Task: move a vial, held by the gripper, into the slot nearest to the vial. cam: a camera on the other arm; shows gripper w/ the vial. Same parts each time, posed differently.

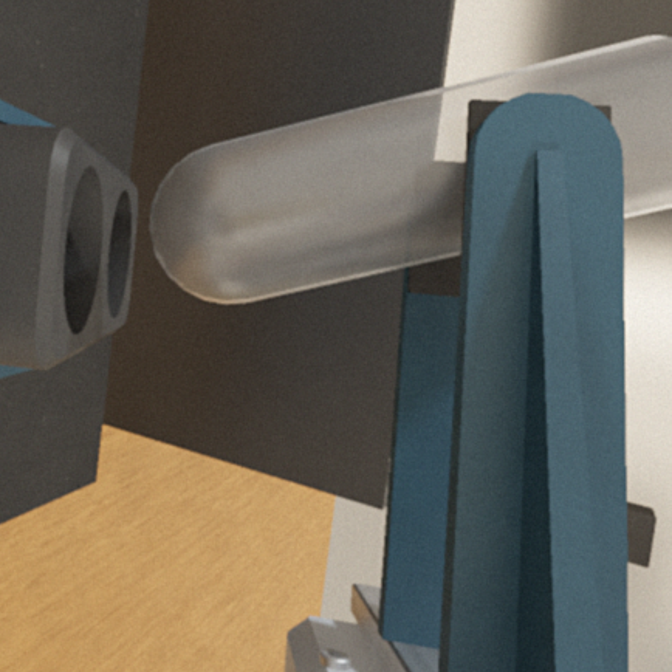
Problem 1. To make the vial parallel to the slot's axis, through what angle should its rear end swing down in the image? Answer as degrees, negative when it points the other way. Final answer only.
+18
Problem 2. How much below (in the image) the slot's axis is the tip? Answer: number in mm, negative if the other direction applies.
-2.4
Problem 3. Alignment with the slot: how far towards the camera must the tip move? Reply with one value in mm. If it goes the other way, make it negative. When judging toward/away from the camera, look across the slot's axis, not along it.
+0.5

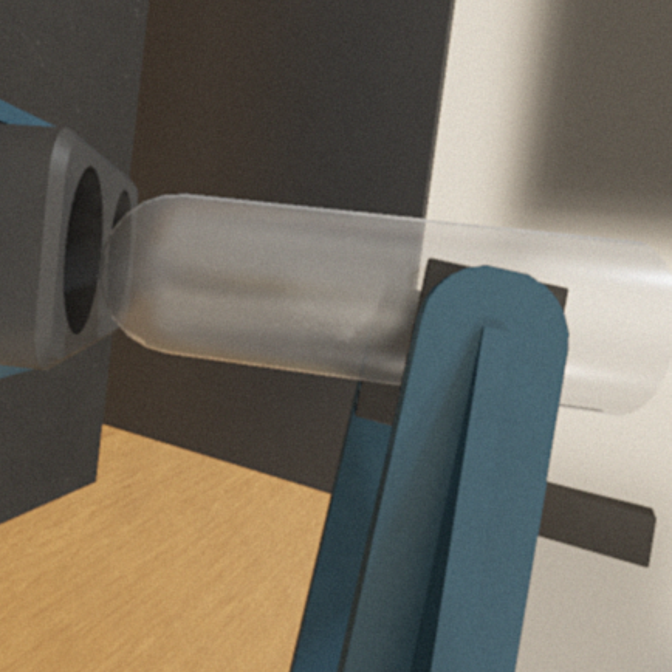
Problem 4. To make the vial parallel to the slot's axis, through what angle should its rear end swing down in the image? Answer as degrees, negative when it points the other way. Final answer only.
-2
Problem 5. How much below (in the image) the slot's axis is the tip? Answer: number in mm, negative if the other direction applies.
+2.0
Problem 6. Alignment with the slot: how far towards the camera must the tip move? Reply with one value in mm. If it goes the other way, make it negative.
+0.5

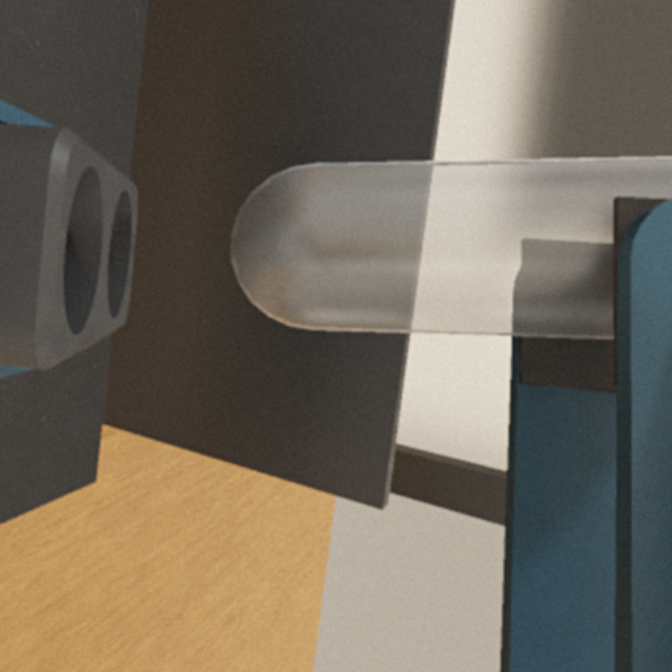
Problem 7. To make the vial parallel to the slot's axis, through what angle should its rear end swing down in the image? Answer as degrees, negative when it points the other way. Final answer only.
+5
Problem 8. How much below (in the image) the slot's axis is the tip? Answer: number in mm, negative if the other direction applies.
-2.8
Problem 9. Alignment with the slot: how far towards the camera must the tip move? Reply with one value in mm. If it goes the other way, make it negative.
+0.8

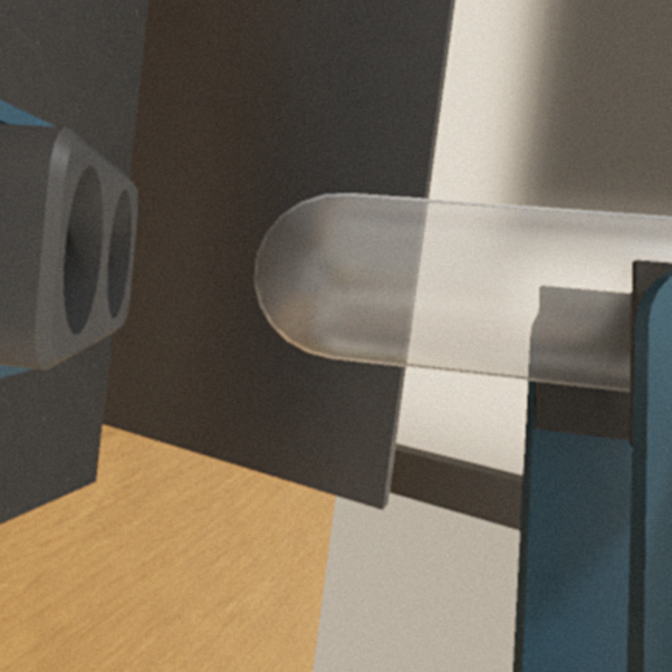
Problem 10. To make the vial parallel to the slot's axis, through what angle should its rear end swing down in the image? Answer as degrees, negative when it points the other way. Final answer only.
0
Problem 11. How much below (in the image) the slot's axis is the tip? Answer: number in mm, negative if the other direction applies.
+0.3
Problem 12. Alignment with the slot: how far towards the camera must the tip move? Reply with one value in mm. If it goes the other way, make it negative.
+0.9

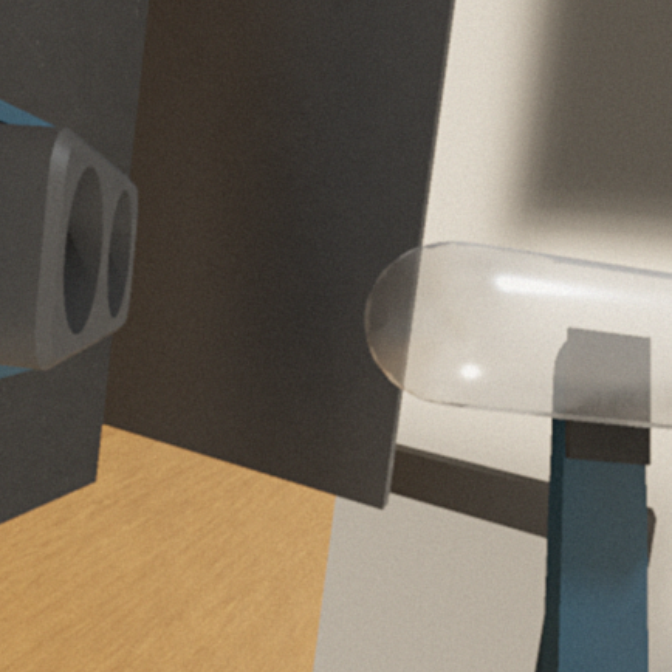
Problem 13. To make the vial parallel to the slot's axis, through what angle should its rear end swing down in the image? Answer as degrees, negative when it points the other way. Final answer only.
-2
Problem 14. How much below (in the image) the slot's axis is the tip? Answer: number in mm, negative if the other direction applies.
+5.6
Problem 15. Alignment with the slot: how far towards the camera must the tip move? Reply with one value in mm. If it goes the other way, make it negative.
-1.0

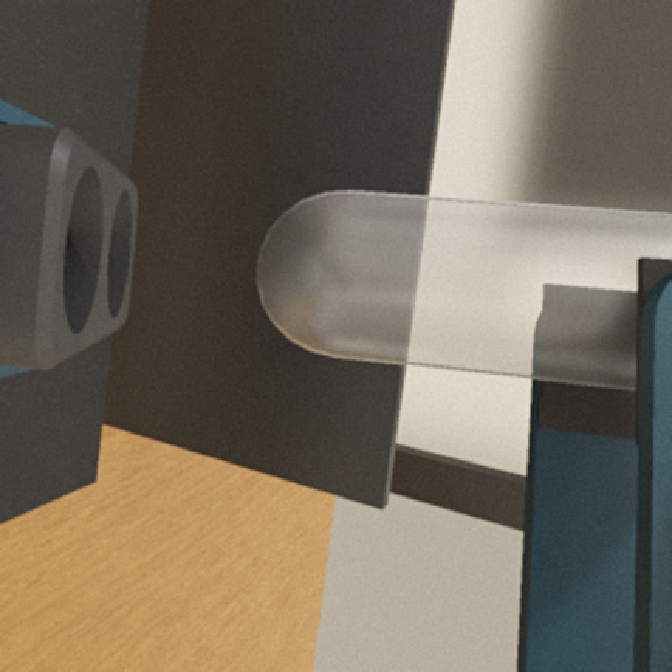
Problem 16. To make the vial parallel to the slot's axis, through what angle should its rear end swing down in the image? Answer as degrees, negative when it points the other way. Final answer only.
0
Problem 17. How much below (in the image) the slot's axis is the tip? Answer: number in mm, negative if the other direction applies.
0.0
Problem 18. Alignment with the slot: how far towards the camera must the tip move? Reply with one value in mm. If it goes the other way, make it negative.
0.0

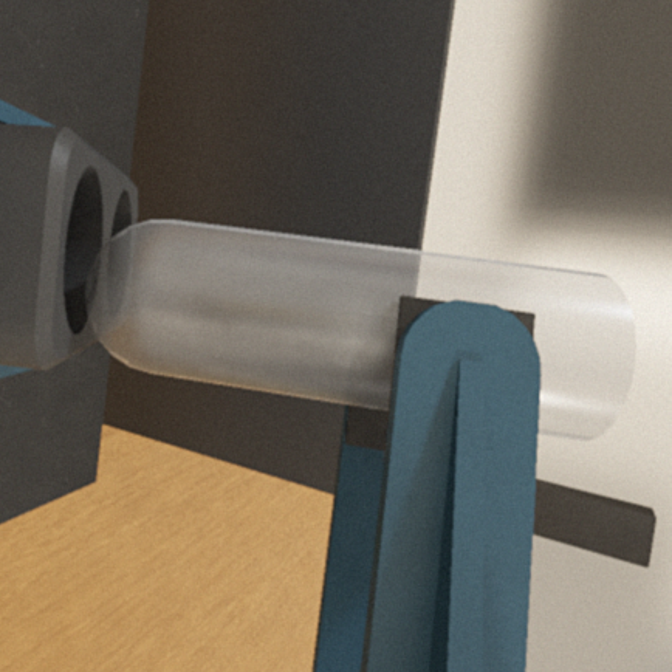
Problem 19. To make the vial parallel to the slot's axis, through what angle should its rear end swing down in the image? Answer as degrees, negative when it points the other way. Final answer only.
-2
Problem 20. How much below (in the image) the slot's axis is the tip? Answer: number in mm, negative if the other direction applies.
+5.8
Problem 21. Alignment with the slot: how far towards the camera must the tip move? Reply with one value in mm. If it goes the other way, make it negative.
+4.1

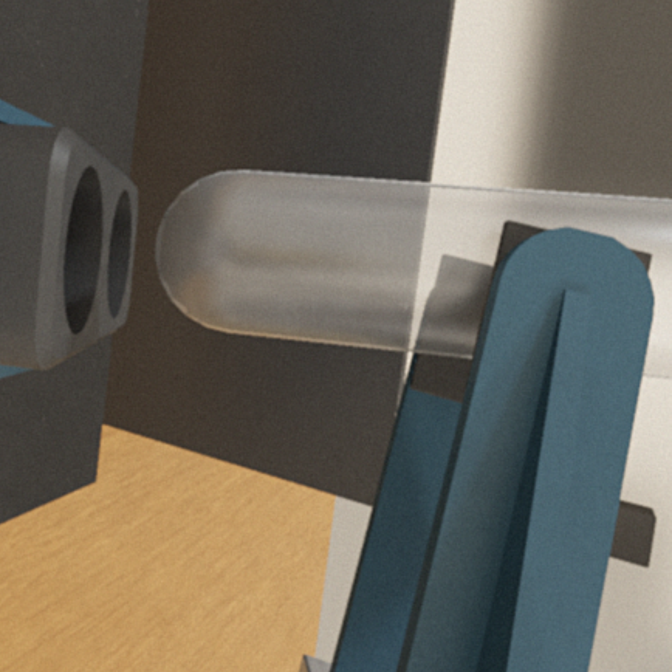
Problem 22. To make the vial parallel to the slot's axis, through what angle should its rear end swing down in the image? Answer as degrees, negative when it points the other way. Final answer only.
0
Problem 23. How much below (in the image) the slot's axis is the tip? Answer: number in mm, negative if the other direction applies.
-2.0
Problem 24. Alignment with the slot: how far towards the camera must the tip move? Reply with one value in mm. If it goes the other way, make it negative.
+0.3
